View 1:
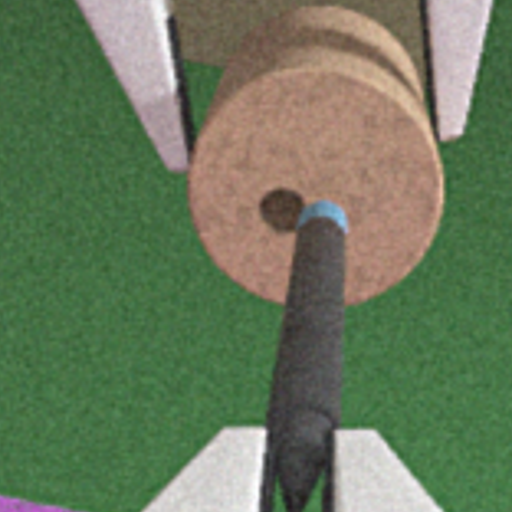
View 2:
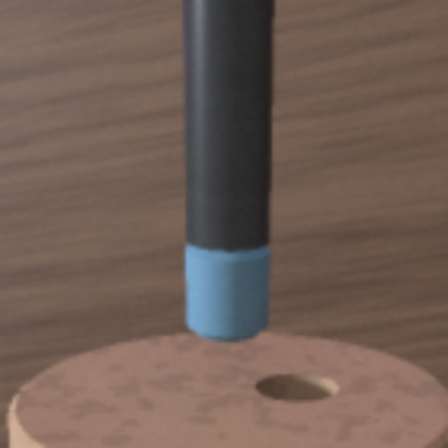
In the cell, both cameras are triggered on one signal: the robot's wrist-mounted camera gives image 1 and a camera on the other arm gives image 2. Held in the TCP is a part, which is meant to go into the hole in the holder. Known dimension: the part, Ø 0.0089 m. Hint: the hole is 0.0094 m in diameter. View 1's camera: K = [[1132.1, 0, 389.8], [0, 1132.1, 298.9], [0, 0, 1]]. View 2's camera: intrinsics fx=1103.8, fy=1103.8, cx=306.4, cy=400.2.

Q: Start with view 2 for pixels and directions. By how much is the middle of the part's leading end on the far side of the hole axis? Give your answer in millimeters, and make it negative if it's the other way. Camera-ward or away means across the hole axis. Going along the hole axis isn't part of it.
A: 0.7

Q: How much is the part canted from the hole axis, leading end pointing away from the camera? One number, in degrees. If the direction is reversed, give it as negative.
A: 3.7

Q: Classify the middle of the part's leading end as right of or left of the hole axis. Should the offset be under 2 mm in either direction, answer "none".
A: Left

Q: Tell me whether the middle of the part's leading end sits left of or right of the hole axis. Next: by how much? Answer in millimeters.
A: Left, 7.7 mm

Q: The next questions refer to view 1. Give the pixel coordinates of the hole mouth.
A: x=282, y=211

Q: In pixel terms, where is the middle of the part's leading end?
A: x=322, y=222

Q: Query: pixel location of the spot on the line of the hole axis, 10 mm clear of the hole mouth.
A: x=280, y=230

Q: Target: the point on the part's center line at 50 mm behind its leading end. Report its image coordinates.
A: x=312, y=324

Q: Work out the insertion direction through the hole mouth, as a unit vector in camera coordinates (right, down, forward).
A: [-0.04, -0.41, 0.91]

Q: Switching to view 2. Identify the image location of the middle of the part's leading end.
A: x=228, y=331

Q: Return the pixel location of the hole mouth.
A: x=296, y=387

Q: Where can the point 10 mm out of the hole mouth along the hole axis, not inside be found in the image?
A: x=298, y=300

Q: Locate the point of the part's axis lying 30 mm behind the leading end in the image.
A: x=228, y=46

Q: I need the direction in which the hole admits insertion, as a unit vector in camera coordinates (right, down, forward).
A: [-0.02, 0.94, 0.35]

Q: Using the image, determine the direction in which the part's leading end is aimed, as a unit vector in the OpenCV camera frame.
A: [-0.03, 0.91, 0.41]

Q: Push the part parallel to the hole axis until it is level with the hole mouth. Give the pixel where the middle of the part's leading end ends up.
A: x=228, y=384

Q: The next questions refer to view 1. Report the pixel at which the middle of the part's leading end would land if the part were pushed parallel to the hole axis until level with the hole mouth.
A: x=323, y=211

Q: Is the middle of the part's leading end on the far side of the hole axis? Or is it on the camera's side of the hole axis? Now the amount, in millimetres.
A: Camera's side, 0.9 mm
